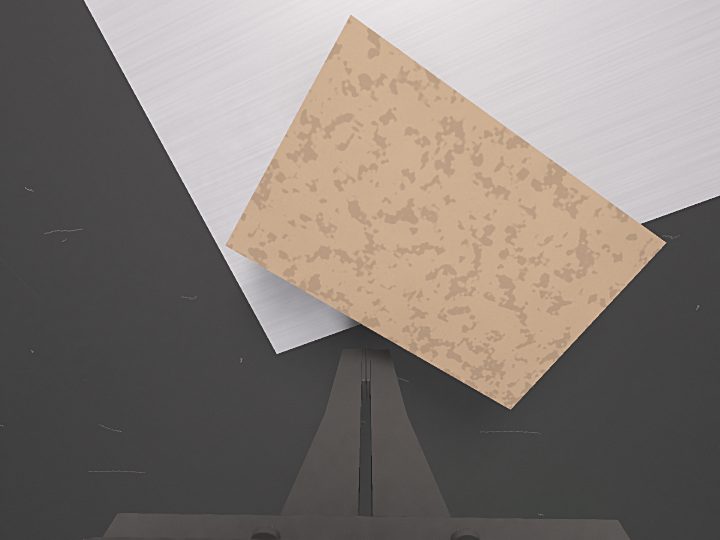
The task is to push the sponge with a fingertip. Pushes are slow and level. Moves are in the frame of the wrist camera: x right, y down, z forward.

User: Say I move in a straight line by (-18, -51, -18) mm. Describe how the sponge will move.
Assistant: It slides, and turns clockwise by about 25° (seen from above).
